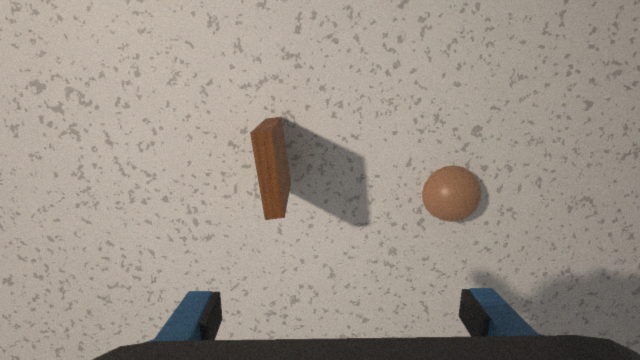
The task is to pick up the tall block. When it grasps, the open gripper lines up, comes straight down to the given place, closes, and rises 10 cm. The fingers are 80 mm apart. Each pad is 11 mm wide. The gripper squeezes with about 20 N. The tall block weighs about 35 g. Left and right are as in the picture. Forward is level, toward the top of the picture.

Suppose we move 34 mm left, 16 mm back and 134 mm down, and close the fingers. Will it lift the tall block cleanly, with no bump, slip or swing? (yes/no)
yes
